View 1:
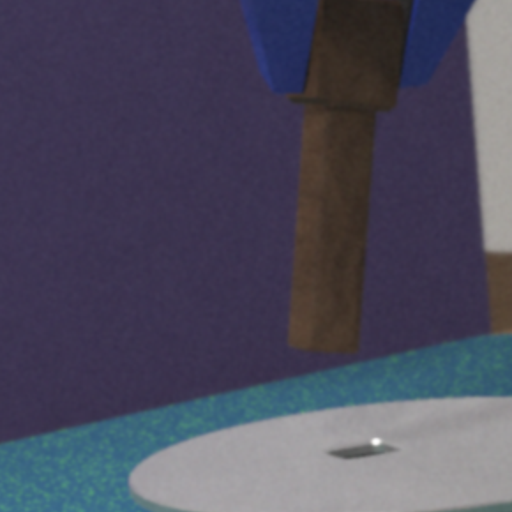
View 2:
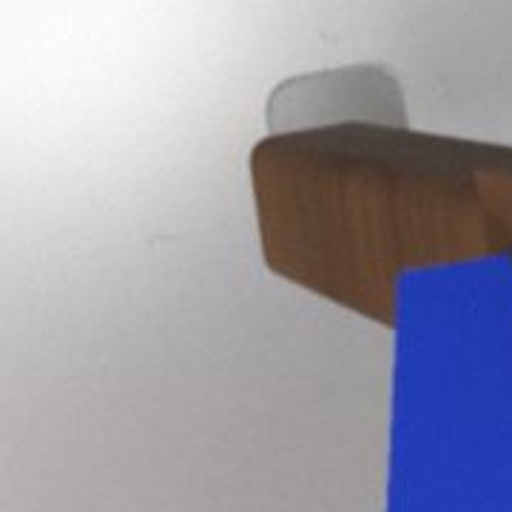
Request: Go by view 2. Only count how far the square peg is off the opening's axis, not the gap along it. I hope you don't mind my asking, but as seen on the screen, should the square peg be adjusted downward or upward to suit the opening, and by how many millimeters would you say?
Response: Upward, 1.9 mm
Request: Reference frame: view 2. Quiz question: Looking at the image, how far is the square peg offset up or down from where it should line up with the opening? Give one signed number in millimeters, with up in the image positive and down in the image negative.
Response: -1.9 mm
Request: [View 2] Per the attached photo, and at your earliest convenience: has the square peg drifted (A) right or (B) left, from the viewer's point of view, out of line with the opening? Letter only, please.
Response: B
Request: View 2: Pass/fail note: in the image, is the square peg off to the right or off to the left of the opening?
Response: Off to the left
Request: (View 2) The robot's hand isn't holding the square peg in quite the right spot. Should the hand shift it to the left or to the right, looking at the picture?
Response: It should shift it to the right.
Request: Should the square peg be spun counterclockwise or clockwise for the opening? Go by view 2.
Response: Counterclockwise
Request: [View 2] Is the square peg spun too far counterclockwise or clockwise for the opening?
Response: Clockwise
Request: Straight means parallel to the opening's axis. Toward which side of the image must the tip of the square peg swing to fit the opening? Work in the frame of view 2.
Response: Right
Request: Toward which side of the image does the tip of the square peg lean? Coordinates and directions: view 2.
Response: Left
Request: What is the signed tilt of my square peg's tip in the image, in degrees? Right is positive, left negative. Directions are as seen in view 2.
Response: -10°
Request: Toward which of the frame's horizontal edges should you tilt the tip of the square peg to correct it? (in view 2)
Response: Toward the top edge
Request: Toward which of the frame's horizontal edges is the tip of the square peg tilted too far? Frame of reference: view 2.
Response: Toward the bottom edge
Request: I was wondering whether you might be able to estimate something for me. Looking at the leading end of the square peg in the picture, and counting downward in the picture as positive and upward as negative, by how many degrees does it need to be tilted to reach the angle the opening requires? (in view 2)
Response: -2°
